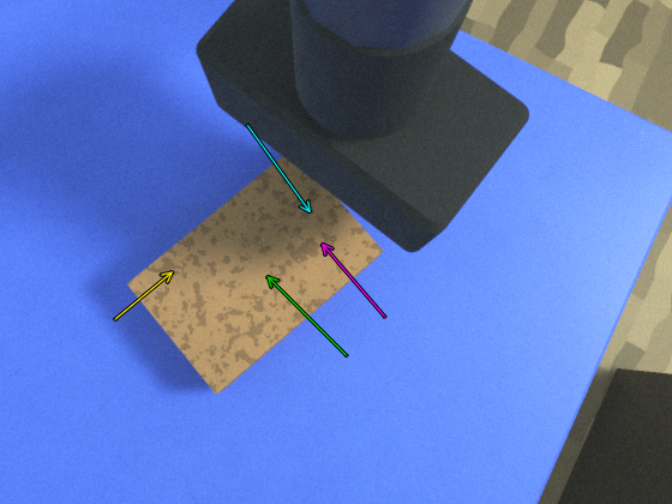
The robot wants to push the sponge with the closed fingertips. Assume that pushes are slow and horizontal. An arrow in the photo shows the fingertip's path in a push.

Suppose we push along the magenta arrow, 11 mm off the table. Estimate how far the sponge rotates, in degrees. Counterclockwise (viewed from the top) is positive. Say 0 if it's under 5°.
24
